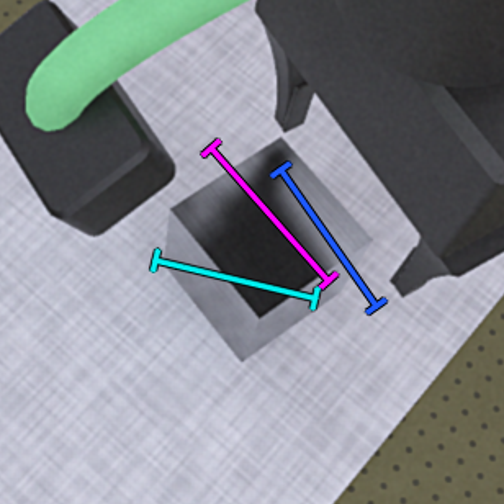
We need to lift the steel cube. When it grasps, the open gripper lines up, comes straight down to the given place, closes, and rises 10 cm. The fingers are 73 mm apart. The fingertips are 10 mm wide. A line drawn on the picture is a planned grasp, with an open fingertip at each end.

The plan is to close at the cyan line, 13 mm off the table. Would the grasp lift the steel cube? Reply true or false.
false
